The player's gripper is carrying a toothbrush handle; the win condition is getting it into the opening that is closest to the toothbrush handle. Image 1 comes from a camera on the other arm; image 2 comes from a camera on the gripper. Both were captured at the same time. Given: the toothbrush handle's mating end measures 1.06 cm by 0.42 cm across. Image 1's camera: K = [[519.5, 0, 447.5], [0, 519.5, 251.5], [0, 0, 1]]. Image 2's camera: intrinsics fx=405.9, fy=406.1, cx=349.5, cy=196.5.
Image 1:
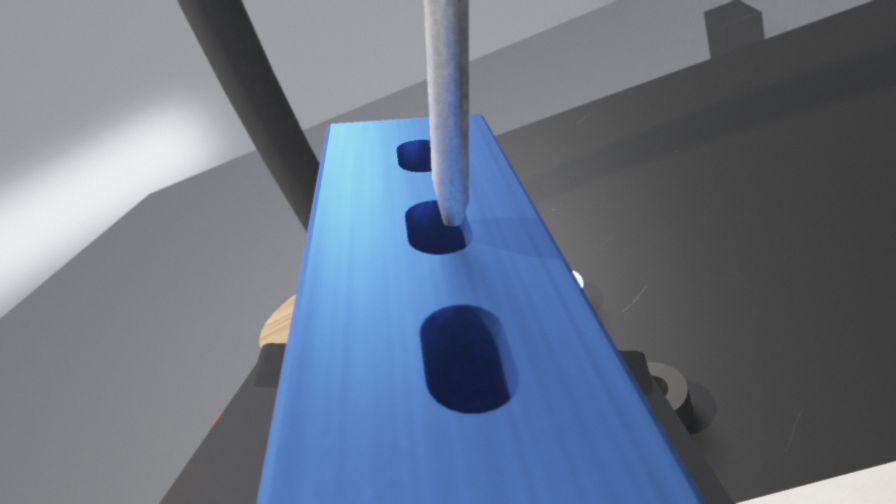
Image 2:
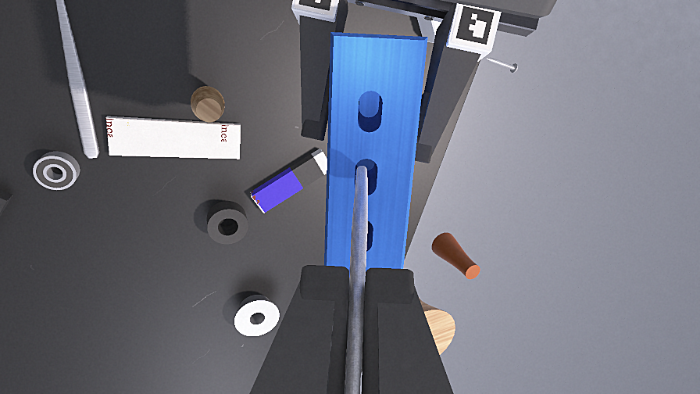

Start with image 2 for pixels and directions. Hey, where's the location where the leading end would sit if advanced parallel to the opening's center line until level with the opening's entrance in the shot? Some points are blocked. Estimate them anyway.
(361, 174)

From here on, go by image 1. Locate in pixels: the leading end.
(450, 214)

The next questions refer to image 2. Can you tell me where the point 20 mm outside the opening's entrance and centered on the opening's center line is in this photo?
(365, 194)

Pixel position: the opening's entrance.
(365, 177)

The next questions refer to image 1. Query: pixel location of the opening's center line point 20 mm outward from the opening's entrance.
(431, 82)

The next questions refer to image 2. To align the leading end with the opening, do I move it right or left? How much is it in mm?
1.7 mm right

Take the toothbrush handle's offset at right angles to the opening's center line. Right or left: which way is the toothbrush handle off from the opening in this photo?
It's off to the left.

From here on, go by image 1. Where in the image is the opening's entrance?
(437, 225)

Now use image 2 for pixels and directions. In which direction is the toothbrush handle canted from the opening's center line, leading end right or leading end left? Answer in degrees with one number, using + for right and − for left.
0

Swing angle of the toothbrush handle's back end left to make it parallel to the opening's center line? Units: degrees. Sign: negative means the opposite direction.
0

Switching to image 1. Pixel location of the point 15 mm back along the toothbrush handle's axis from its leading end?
(448, 107)

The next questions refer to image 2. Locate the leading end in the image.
(361, 175)

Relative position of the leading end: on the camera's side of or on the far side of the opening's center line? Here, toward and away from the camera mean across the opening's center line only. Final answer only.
camera's side

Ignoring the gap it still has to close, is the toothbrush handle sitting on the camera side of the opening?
Yes

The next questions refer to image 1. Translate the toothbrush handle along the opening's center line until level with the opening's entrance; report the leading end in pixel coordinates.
(451, 228)
